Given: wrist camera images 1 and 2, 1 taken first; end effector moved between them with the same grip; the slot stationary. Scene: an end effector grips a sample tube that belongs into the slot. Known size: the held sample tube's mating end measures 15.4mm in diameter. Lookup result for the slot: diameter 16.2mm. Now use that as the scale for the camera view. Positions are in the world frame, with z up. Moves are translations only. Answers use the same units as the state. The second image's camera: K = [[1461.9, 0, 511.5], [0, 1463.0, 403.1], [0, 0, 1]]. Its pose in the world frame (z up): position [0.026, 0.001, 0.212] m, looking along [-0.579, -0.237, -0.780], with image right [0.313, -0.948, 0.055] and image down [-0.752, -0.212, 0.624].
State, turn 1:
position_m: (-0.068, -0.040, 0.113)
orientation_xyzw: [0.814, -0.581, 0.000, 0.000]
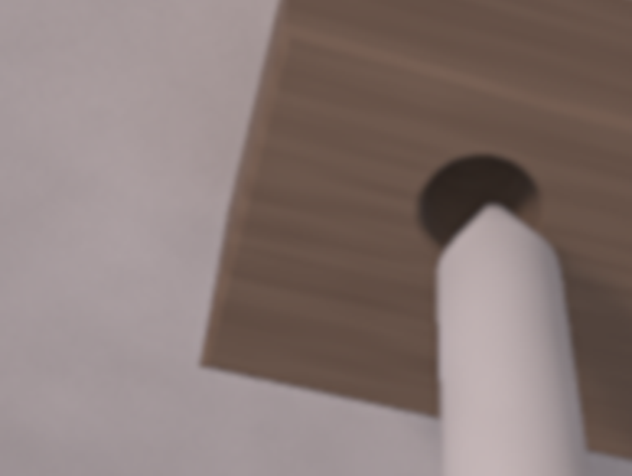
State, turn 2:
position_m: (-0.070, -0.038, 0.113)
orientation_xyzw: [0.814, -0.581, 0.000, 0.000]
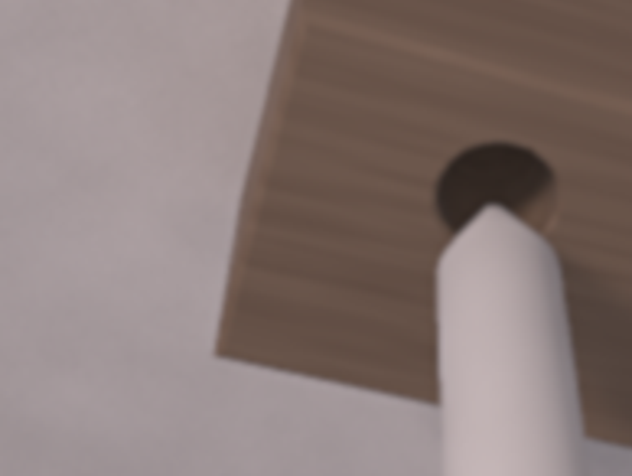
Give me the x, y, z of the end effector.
(-0.070, -0.038, 0.113)
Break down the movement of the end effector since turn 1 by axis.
(-0.002, 0.002, 0.000)
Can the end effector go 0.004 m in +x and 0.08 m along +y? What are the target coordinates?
(-0.066, 0.042, 0.113)
